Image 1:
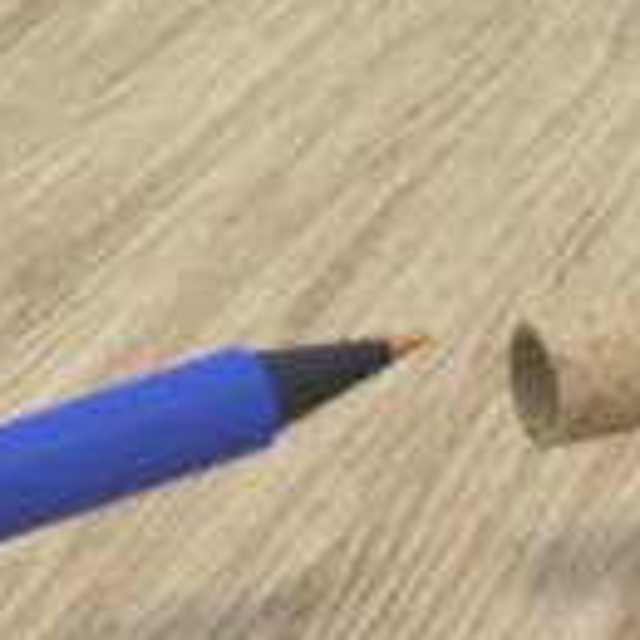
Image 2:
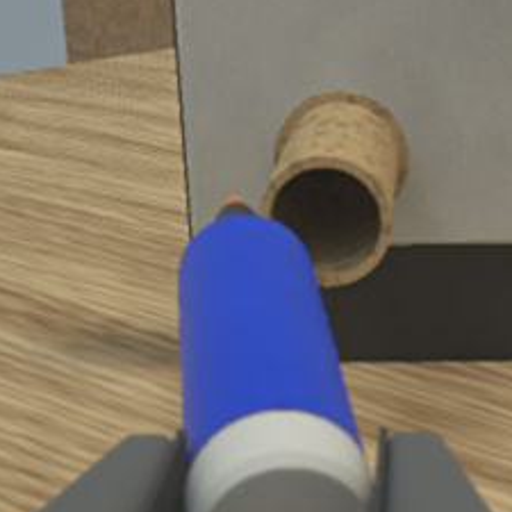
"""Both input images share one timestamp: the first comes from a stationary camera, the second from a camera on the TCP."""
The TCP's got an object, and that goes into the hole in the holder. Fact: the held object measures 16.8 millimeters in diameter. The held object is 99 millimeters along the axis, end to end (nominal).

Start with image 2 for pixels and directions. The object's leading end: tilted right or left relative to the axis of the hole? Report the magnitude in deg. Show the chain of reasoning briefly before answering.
Leading end at (233, 201)
50 mm back along its center line: (253, 330)
If it were straight, that would be at (178, 308)
The difference has a component of 72.2 px right
At about 8.82 px/mm, that's 72.2 / 8.82 = 8.2 mm
Its back end leans asin(8.2 / 50) = 9° that way, so its leading end points left
=> Left, 9°

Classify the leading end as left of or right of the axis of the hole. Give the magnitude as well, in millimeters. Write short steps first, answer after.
Leading end at (233, 201), hole at (325, 222)
Gap along the axis ≈ 12.3 mm
Pushed straight in, it lands at (243, 181)
Its miss has a component of 80.3 px left
Scale that way ≈ 6.56 px/mm
Offset = 80.3 / 6.56 = 12.2 mm
=> Left, 12.2 mm

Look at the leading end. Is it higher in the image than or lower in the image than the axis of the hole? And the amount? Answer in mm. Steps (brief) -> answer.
Leading end at (233, 201), hole at (325, 222)
Gap along the axis ≈ 12.3 mm
Pushed straight in, it lands at (243, 181)
Its miss has a component of 40.9 px up in the image
Scale that way ≈ 6.43 px/mm
Offset = 40.9 / 6.43 = 6.4 mm
=> Higher, 6.4 mm

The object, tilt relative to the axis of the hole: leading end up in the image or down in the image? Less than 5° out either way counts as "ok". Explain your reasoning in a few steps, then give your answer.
Leading end at (233, 201)
50 mm back along its center line: (253, 330)
If it were straight, that would be at (178, 308)
The difference has a component of 25.1 px down in the image
At about 8.38 px/mm, that's 25.1 / 8.38 = 3.0 mm
Its back end leans asin(3.0 / 50) = 3° that way, so its leading end points up in the image
=> ok
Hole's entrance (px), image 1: (534, 385)
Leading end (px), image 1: (429, 336)
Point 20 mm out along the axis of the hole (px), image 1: (416, 409)
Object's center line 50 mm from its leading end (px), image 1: (150, 431)
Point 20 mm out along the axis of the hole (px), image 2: (316, 258)
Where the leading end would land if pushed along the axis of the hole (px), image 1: (500, 322)

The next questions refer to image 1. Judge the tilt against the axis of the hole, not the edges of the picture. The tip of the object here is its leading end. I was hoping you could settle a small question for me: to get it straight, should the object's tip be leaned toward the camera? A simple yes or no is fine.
Yes

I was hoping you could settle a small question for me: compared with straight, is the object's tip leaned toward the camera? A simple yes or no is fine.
No

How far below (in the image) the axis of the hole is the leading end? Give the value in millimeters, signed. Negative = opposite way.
-10.7

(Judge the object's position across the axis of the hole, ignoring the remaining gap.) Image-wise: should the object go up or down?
Down
